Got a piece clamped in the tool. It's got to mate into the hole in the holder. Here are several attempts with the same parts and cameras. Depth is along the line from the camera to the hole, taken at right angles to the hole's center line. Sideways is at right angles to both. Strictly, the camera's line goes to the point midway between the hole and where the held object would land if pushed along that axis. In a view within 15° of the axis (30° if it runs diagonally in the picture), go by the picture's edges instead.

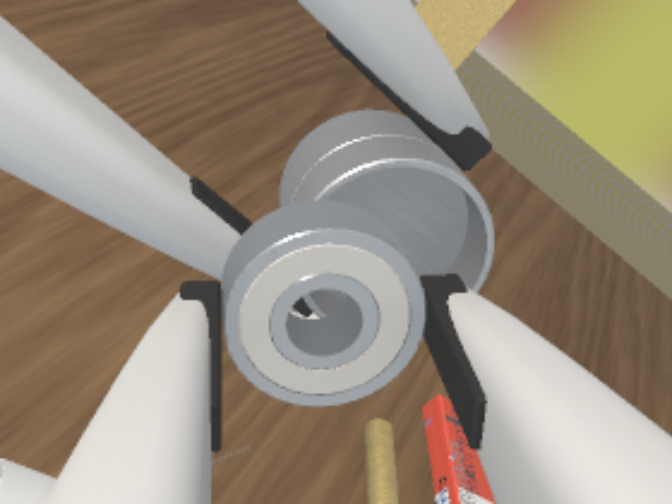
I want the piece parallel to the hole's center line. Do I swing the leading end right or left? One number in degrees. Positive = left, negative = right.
-1

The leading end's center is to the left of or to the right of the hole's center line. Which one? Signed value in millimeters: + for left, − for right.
+13.9
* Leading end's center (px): [313, 287]
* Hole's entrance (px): [392, 255]

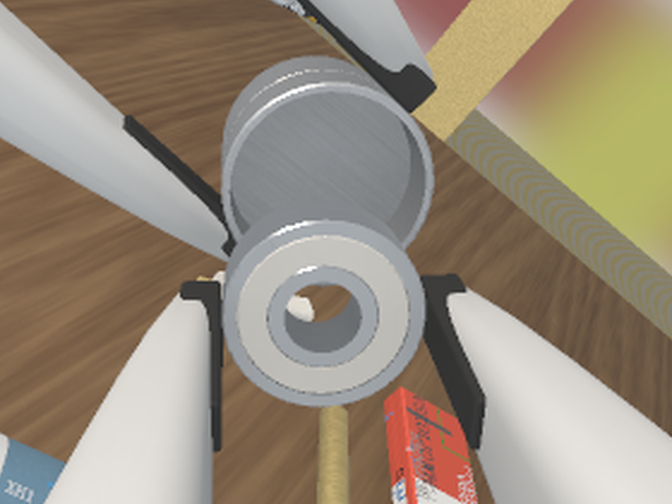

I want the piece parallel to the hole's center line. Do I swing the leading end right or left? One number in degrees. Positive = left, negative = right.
0

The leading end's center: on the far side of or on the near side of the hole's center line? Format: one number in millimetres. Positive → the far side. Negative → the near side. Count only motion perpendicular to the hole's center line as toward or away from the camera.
+14.2

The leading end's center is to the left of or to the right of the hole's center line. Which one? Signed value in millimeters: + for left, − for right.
+6.3
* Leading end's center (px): [316, 289]
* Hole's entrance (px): [326, 189]

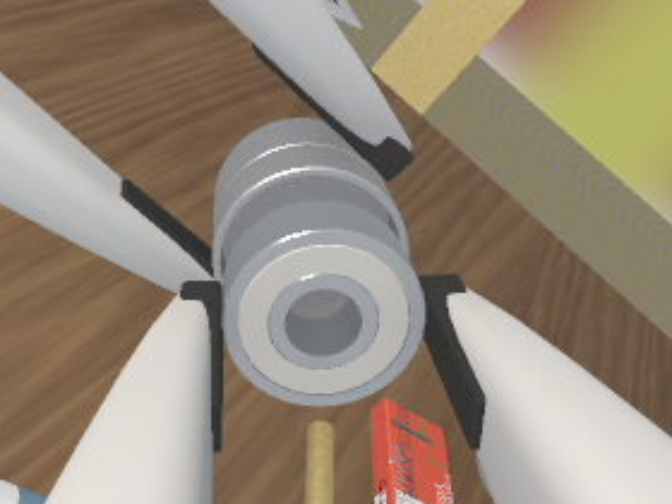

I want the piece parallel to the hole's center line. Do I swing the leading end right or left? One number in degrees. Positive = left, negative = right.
0

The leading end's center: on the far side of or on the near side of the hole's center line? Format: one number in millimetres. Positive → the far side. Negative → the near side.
0.0

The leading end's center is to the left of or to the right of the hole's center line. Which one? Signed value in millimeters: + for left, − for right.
0.0
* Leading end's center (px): [315, 287]
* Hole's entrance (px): [309, 261]

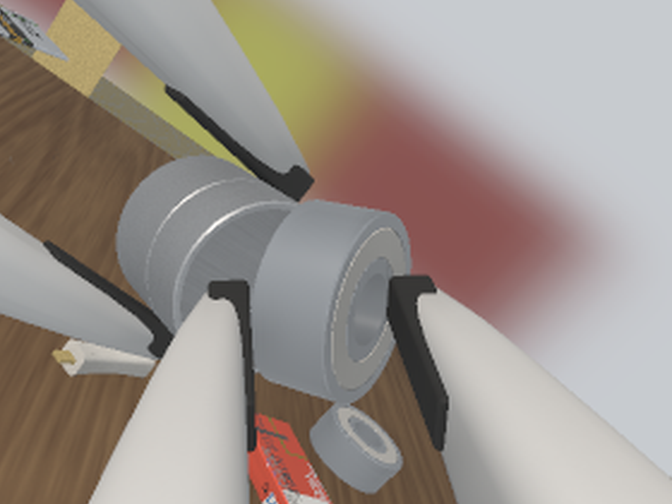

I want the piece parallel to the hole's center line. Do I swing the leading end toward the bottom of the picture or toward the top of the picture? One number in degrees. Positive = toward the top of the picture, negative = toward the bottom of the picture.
+22

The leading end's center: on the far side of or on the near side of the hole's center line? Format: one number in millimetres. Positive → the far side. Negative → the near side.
-4.7

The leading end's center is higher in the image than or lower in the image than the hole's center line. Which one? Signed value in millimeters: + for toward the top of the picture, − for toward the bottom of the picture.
+4.1
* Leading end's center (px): [299, 292]
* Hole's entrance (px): [260, 292]
